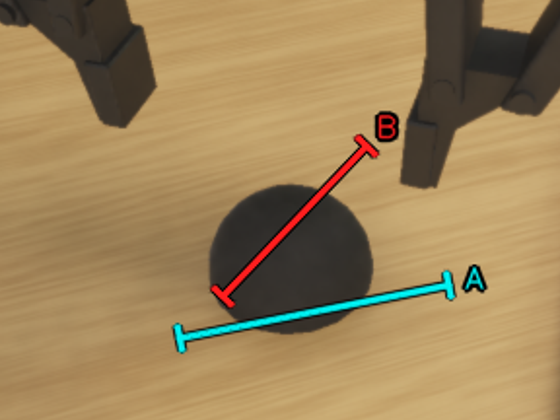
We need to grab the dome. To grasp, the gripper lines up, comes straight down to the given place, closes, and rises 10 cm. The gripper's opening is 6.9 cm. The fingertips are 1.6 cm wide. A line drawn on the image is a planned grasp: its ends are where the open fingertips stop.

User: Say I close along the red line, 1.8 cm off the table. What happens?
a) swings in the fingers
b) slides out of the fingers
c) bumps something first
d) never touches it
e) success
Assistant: b
